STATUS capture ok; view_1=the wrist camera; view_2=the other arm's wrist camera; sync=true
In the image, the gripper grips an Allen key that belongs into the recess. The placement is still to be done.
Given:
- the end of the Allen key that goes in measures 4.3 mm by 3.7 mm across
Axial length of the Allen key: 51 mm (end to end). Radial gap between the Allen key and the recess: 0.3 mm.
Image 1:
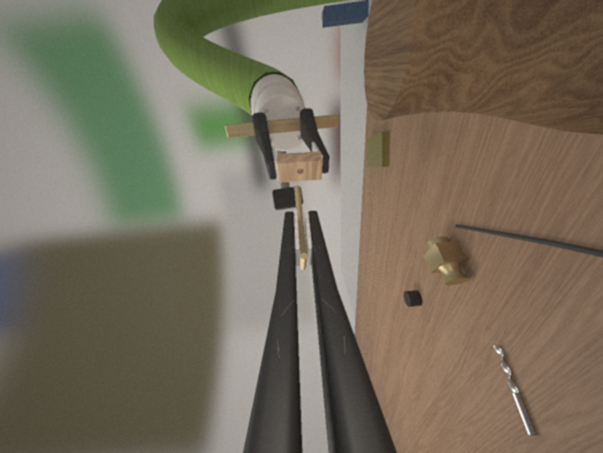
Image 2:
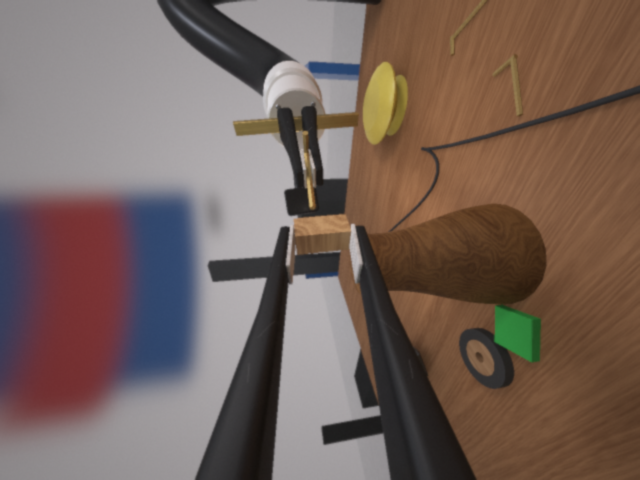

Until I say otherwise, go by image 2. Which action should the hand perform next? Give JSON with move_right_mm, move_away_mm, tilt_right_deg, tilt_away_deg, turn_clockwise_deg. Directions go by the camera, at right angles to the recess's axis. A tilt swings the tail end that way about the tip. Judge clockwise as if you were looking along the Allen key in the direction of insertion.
{"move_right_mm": 2.1, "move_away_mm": 4.8, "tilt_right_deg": -4, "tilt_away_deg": 20, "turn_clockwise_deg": -2}
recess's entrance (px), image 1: (300, 171)
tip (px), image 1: (297, 187)
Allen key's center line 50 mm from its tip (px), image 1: (304, 258)
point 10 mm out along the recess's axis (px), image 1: (301, 178)
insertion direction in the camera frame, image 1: [-0.06, -0.67, 0.74]
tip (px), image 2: (312, 208)
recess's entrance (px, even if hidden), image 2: (319, 226)
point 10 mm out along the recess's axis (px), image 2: (317, 216)
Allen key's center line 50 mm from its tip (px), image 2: (306, 152)
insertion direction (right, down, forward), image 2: [0.14, 0.69, -0.71]
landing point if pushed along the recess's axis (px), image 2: (315, 220)
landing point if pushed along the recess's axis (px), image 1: (296, 177)
